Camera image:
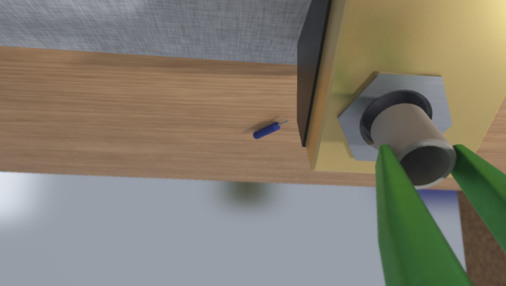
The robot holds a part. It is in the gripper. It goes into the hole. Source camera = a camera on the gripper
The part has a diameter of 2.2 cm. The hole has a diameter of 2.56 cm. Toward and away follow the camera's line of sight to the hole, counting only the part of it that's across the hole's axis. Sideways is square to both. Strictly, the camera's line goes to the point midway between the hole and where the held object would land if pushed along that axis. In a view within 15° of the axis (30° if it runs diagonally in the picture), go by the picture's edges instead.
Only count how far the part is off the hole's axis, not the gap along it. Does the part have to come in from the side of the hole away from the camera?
Yes

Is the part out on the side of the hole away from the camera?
Yes
